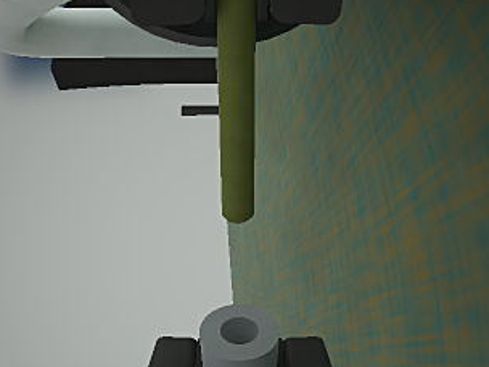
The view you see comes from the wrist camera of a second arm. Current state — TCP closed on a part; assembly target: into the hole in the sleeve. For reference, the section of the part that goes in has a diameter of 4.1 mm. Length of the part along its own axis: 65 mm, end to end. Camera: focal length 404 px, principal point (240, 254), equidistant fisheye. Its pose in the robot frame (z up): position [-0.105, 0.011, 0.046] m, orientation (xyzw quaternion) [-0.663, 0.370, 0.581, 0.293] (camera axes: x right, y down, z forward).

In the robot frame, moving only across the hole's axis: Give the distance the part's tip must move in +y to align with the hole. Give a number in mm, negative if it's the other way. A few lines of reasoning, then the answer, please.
Move right ≈ 0.1 mm, along [0.06, -0.14, -0.99]
Move away from the camera ≈ -2.3 mm, along [0.01, 0.99, -0.14]
y: 0.1 × -0.14 + -2.3 × 0.99 = -2.3 mm
=> -2.3
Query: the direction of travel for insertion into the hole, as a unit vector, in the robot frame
[-1.00, 0.00, -0.06]
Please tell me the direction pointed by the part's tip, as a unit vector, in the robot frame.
[-1.00, 0.00, -0.06]
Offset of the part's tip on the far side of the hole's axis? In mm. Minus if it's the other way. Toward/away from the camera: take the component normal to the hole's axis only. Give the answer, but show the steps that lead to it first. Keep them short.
Tip at (237, 218), hole at (239, 330)
Gap along the axis ≈ 17.9 mm
Pushed straight in, it lands at (238, 319)
Its miss has a component of 10.4 px away from the camera
Scale that way ≈ 4.55 px/mm
Offset = 10.4 / 4.55 = 2.3 mm
=> 2.3
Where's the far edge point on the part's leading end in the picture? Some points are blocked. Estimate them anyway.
(237, 213)
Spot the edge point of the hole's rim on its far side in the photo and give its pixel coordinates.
(239, 317)
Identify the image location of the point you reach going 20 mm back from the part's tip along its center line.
(236, 60)
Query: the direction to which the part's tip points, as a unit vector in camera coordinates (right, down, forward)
[0.01, 0.83, 0.56]
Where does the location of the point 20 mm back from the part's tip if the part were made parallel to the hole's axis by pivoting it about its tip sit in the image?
(236, 60)
